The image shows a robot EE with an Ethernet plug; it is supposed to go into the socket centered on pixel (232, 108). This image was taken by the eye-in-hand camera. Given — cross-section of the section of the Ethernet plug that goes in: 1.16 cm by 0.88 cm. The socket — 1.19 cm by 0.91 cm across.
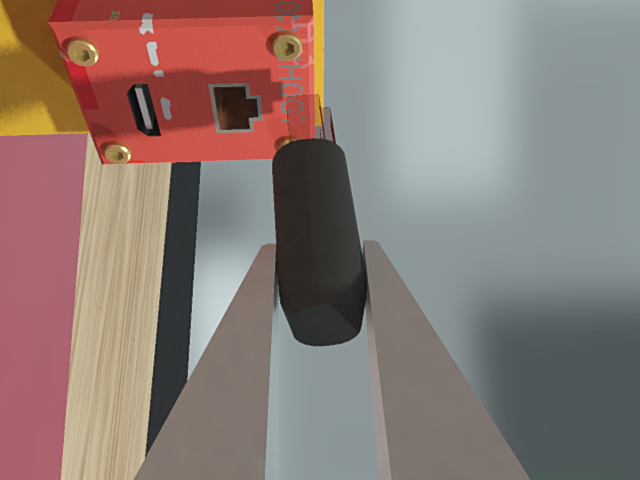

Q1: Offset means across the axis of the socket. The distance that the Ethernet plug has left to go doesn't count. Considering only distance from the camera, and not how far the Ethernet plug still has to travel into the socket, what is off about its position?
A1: It is too close to the camera

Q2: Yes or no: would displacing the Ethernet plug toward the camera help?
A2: No

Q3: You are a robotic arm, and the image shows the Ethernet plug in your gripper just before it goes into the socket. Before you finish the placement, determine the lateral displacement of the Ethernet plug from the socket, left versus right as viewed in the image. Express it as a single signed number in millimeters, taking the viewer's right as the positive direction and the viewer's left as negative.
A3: +15 mm

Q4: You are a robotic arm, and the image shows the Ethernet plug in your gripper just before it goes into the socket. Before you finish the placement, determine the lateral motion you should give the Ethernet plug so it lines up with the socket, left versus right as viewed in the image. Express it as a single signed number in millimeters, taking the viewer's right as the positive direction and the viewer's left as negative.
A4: -15 mm

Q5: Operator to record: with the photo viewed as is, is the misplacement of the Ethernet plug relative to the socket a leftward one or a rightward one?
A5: Rightward

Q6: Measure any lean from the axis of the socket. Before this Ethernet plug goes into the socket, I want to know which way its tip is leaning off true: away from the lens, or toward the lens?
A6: Away from the lens

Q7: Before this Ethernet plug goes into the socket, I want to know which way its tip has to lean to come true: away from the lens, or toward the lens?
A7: Toward the lens

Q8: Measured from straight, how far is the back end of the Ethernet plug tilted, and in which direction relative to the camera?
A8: 2°, toward the camera

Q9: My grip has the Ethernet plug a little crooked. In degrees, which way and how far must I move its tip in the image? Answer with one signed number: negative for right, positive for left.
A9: -2°

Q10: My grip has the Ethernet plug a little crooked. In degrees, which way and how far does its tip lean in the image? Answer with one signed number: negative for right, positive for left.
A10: 2°

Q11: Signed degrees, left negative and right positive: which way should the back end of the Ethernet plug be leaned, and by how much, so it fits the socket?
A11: -2°
